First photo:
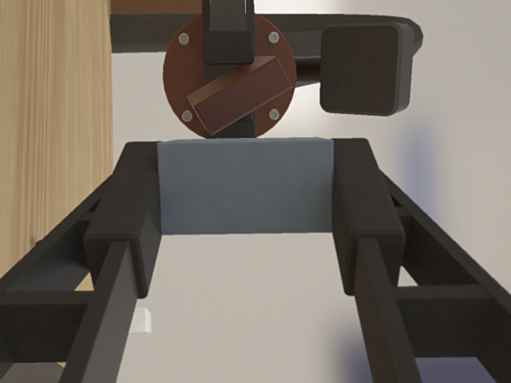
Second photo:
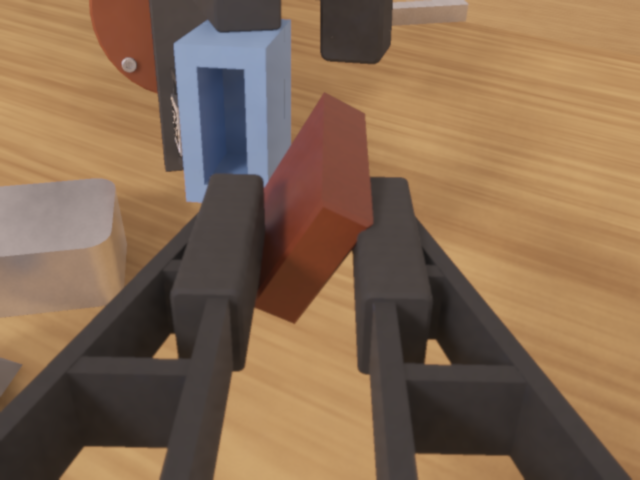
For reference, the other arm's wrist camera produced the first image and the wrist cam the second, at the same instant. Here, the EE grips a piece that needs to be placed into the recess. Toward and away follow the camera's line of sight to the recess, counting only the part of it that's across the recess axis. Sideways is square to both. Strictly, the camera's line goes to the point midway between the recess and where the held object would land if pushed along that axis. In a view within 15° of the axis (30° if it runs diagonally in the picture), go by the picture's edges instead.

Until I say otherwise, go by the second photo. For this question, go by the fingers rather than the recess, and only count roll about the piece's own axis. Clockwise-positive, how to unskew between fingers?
-28.8°
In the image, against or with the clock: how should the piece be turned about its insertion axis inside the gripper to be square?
against the clock
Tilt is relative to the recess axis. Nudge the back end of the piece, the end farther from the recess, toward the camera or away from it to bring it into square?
Toward the camera
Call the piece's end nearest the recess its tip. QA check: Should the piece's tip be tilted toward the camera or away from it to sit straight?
The tip should be tilted 5.4° away from the camera.
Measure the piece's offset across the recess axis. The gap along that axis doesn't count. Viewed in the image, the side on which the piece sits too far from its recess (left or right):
Right
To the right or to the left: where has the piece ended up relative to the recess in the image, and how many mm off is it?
To the right, 15.9 mm
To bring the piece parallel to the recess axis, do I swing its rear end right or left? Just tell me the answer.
Left
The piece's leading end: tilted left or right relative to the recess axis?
Left
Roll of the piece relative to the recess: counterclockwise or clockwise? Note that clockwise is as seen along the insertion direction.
Clockwise
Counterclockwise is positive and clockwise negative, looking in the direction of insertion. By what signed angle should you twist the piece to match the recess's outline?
+29.3°
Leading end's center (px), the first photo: (244, 96)
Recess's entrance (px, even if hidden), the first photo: (248, 175)
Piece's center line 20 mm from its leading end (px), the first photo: (232, 91)
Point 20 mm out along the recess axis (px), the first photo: (250, 168)
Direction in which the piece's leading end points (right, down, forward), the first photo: [0.17, 0.23, -0.96]
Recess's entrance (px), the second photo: (223, 129)
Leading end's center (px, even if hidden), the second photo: (312, 150)
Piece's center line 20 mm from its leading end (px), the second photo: (309, 217)
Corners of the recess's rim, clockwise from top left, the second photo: (196, 66), (244, 69), (248, 188), (204, 184)
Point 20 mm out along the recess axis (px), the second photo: (191, 170)
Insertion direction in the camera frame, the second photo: [0.14, -0.47, 0.87]
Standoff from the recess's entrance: 5.4 mm
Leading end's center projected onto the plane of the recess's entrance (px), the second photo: (316, 139)
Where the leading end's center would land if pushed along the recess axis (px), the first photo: (243, 95)
